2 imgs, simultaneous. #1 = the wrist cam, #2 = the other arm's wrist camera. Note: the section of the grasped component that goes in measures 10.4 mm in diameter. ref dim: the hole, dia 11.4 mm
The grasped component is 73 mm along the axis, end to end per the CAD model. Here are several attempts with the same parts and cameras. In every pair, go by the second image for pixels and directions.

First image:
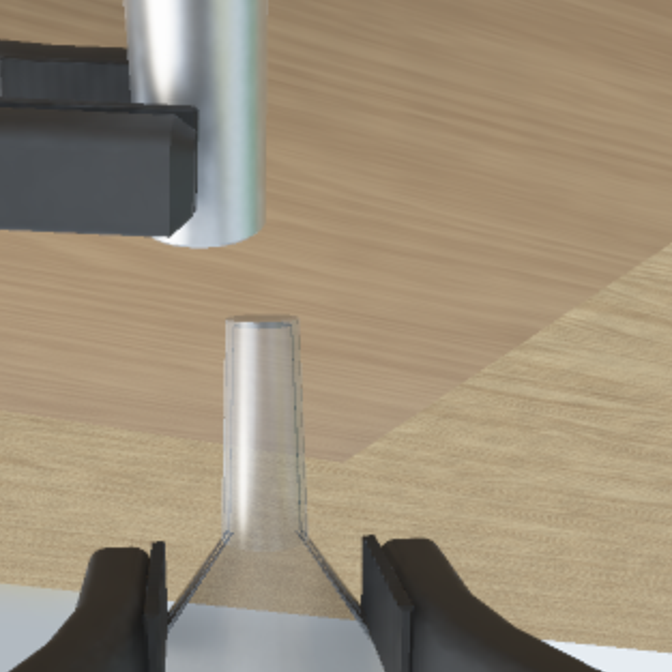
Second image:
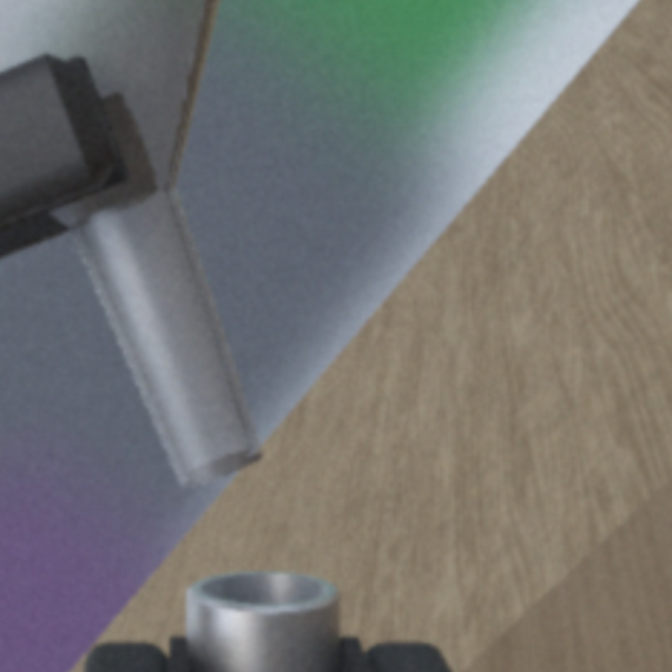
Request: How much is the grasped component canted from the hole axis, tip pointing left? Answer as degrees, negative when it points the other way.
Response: -21
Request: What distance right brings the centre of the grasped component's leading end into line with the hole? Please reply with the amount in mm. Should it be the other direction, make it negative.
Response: 3.9
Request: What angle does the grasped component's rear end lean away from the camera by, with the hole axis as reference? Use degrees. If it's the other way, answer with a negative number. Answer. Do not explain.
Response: 0
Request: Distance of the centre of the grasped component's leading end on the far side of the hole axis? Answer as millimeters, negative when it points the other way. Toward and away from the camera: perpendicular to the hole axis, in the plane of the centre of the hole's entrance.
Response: 6.4
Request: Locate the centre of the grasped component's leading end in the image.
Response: [222, 470]

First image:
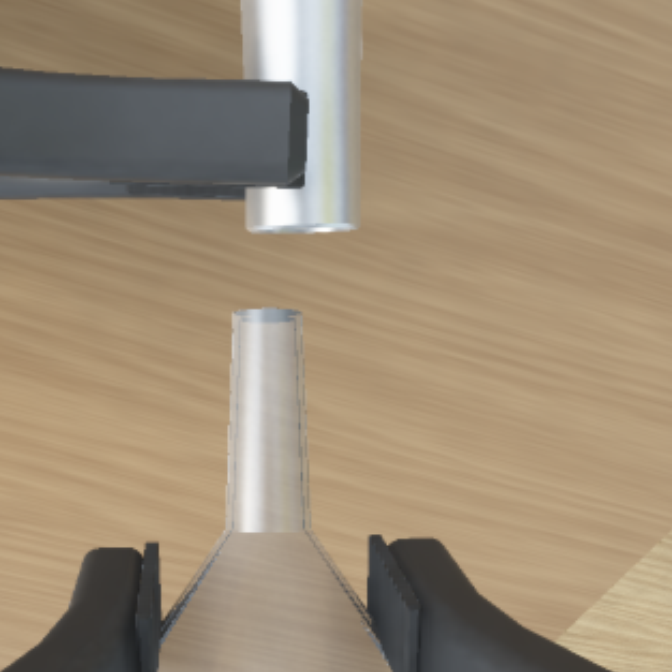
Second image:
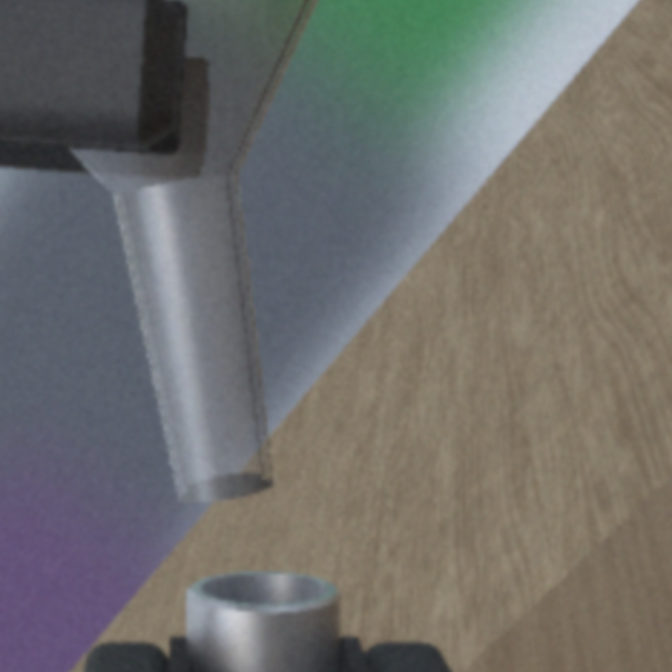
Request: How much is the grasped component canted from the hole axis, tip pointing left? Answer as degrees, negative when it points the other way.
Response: -9
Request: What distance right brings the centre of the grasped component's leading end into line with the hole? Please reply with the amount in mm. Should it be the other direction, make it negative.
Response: 3.3
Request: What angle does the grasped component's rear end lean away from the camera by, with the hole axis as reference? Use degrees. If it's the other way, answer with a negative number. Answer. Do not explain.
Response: -1
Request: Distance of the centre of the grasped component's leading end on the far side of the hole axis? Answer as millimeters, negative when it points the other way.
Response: -4.7
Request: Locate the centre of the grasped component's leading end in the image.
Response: [226, 490]
